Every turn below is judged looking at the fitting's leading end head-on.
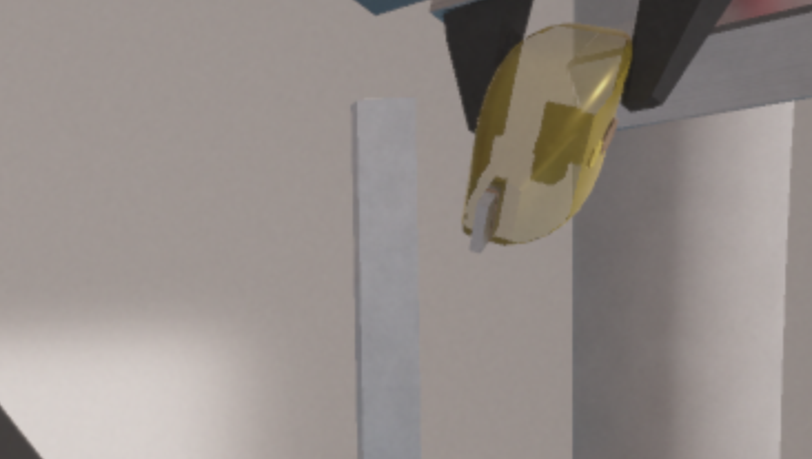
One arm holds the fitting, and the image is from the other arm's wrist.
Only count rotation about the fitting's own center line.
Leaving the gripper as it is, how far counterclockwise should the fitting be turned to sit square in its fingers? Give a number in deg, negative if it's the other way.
29.4
